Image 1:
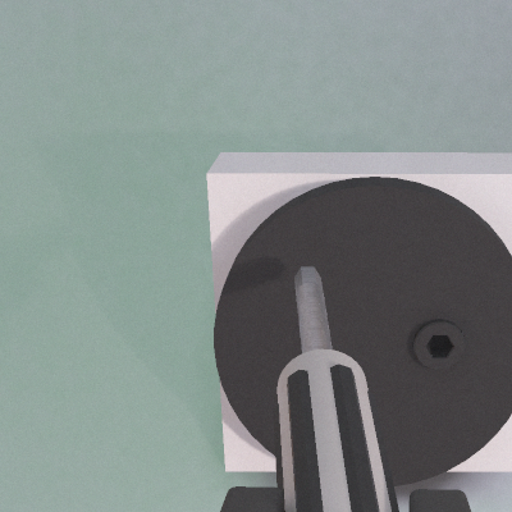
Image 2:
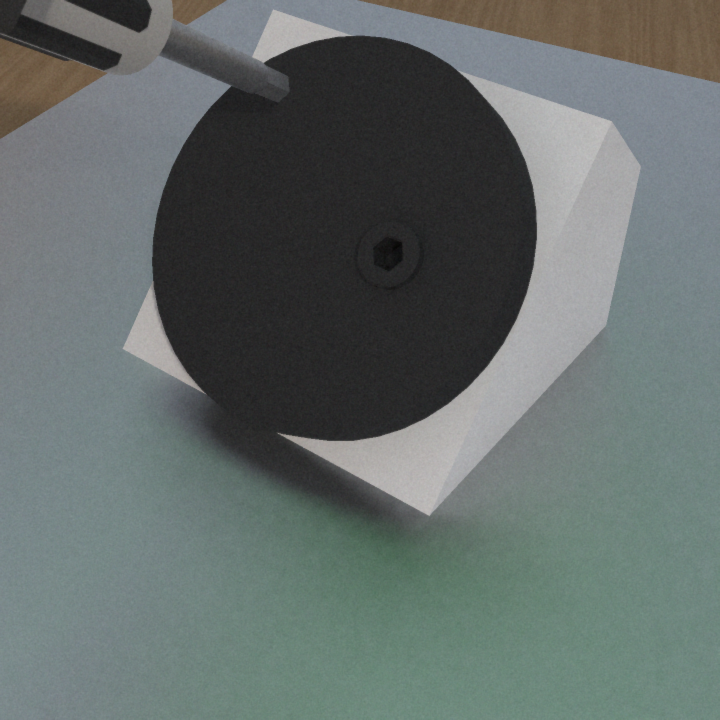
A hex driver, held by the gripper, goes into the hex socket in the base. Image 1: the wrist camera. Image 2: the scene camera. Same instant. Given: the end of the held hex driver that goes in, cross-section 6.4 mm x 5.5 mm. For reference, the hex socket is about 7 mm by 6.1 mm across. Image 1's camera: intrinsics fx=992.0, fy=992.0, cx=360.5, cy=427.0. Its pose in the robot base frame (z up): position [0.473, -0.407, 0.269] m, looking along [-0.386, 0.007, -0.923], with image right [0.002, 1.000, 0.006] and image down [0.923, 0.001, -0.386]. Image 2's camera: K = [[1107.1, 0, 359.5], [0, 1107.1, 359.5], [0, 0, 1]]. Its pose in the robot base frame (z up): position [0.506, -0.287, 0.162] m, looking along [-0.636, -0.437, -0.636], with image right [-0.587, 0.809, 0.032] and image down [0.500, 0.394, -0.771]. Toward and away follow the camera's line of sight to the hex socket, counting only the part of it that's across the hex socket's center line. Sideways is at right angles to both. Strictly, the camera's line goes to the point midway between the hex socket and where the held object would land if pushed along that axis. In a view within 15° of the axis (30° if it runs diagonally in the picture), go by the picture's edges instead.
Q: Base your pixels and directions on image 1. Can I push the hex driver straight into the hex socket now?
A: Not yet. Tilt the hex driver's rear end 5° left and 8° closer to the camera, pivoting on its tip. Shift the hex driver 32 mm right and 23 mm farther from the camera. Then push it straight in.
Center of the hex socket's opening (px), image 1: (439, 346)
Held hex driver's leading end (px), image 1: (307, 277)
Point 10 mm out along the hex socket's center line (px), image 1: (442, 361)
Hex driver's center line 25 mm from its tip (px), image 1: (313, 325)
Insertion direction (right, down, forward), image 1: [-0.01, -0.43, 0.90]
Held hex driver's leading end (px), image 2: (277, 87)
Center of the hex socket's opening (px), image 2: (387, 253)
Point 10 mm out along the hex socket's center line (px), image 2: (365, 241)
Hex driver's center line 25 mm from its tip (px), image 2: (213, 58)
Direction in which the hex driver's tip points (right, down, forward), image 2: [0.39, -0.02, 0.92]
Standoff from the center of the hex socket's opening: 9 mm
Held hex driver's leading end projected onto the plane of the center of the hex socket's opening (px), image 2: (298, 102)
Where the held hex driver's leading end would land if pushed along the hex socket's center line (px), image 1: (309, 266)
